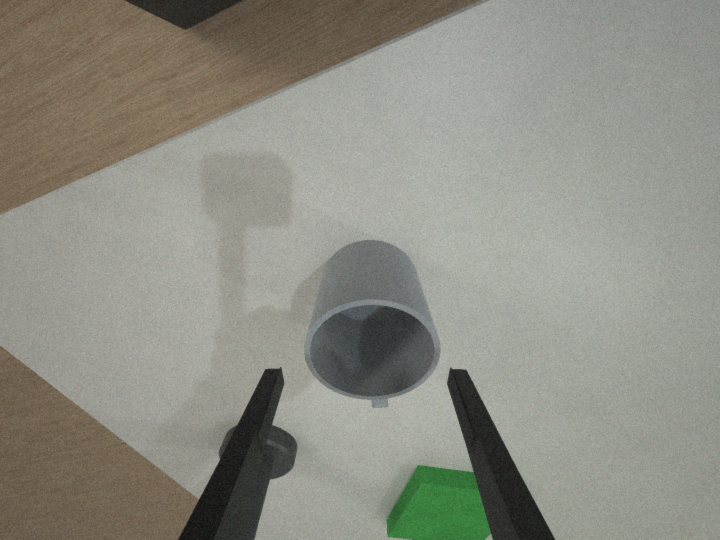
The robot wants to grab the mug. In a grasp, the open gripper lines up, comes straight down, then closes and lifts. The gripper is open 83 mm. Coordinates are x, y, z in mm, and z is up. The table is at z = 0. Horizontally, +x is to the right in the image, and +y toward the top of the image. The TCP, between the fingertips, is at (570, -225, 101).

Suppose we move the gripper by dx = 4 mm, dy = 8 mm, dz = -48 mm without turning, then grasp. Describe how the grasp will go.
It's held firmly, and lifts cleanly.
